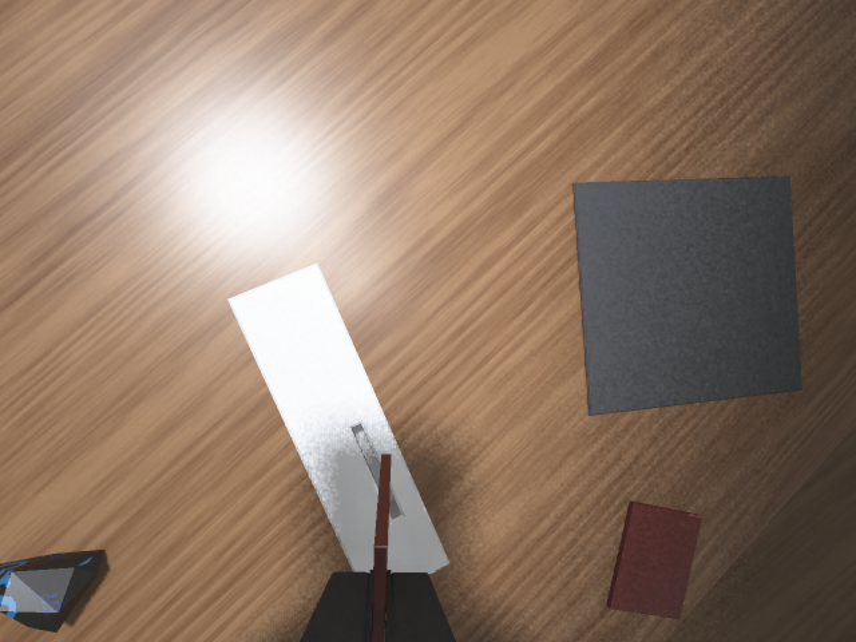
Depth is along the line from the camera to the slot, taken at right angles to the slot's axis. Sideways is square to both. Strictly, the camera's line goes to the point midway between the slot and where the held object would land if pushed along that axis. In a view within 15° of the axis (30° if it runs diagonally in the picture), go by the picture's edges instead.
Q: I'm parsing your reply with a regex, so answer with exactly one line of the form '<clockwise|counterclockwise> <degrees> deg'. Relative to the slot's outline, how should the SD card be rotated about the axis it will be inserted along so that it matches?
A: counterclockwise 24.6 deg
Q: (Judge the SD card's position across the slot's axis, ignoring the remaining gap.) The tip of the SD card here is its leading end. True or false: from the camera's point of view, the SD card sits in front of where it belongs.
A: False
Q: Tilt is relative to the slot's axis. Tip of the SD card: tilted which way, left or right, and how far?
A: 13.0° to the right
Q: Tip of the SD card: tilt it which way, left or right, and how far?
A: 13.0° to the left
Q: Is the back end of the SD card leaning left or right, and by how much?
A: Left, 13.0°
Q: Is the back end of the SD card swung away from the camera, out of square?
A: Yes
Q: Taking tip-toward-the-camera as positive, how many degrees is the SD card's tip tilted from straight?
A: 9.1 degrees
